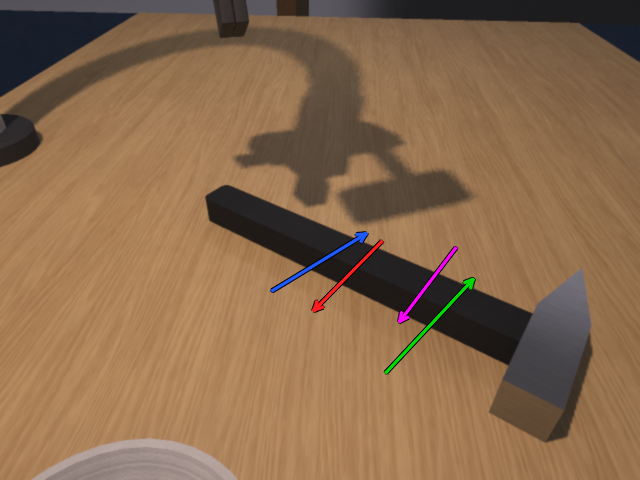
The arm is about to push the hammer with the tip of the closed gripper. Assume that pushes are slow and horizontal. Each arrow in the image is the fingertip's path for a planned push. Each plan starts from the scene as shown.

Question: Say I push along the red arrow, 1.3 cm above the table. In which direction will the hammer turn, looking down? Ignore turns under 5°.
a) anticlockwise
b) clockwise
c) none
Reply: a

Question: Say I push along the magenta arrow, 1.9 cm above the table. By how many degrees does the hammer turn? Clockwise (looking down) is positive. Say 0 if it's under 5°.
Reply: -37
